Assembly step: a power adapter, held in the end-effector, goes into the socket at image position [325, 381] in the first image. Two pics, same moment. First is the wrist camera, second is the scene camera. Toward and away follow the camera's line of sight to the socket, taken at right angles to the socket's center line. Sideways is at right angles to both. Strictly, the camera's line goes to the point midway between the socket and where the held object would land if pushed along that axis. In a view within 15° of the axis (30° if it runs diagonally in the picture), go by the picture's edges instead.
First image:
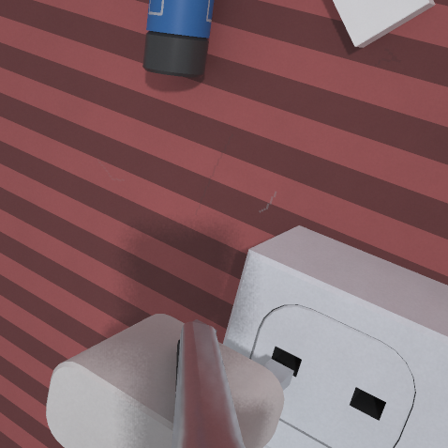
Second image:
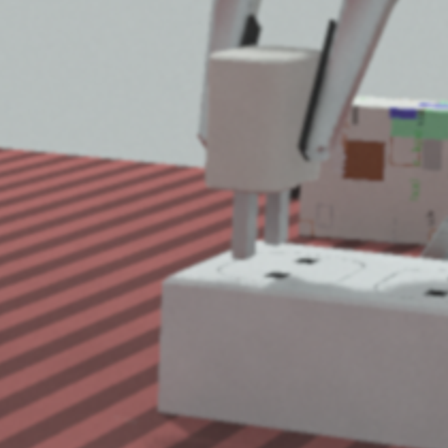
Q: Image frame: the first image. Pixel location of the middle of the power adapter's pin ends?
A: (242, 350)
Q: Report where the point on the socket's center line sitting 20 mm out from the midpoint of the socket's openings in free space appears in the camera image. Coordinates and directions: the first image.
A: (292, 416)
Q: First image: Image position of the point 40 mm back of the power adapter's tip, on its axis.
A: (148, 419)
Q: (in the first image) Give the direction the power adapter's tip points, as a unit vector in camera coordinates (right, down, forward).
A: [0.54, -0.19, 0.82]
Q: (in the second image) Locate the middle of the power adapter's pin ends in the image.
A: (259, 250)
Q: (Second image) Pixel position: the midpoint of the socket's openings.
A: (292, 267)
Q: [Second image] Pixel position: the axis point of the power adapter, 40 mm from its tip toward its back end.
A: (266, 91)
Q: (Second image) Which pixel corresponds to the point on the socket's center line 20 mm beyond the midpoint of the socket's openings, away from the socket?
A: (295, 191)
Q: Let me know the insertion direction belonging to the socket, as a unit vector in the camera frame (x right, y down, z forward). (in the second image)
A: [-0.04, 1.00, 0.08]
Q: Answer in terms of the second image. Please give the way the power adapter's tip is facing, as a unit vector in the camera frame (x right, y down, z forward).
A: [-0.04, 1.00, 0.09]
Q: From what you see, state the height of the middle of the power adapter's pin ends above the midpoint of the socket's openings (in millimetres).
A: 7 mm
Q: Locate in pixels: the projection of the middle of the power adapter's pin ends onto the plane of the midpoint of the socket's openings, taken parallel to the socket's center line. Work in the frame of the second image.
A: (258, 280)
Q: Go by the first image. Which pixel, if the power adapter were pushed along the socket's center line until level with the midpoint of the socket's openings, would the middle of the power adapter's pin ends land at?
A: (255, 340)
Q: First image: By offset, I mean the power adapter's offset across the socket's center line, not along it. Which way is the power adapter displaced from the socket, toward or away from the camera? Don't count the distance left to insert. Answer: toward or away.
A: away
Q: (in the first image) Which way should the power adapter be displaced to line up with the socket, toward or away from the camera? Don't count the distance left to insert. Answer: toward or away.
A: toward
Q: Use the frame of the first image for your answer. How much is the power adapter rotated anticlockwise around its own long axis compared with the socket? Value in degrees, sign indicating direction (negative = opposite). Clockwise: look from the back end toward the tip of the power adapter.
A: -0.5
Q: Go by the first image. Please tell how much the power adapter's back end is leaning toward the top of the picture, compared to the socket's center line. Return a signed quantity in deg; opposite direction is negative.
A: -0.1
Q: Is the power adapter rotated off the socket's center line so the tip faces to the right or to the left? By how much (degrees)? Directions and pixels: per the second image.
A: Left, 0.2°
